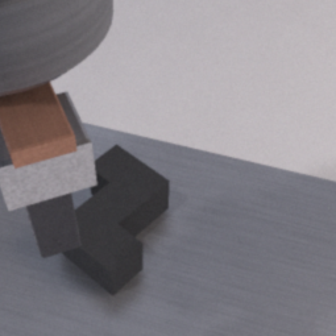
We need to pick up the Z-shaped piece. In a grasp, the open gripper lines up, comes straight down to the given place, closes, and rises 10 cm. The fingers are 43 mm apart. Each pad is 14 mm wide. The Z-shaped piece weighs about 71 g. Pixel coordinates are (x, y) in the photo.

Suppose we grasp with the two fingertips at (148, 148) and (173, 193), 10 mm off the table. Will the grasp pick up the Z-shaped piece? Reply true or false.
false
